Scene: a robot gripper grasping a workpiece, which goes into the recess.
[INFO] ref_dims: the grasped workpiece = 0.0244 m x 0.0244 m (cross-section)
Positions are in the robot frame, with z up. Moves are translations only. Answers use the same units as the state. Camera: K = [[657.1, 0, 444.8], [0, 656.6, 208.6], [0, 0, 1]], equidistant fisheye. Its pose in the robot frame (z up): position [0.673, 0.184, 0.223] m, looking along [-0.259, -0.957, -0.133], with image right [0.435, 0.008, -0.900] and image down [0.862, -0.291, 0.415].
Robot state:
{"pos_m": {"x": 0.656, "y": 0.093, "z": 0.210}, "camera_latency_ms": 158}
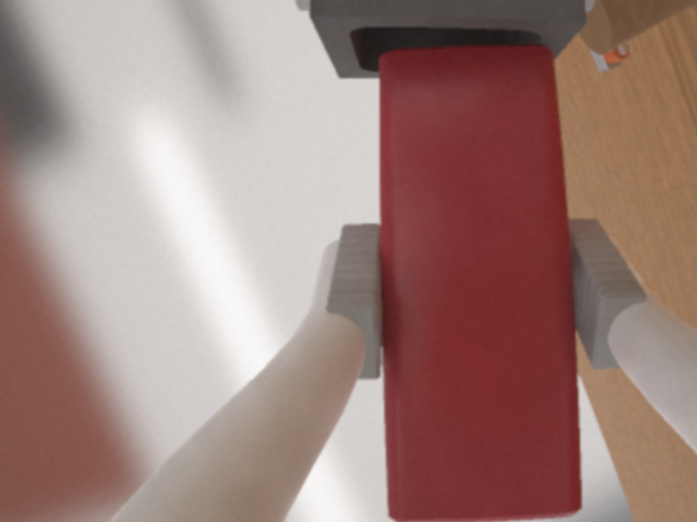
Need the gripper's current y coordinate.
0.093
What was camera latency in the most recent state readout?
158 ms
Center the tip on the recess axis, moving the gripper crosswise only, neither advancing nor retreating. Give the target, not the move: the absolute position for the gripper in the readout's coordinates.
{"x": 0.655, "y": 0.096, "z": 0.214}
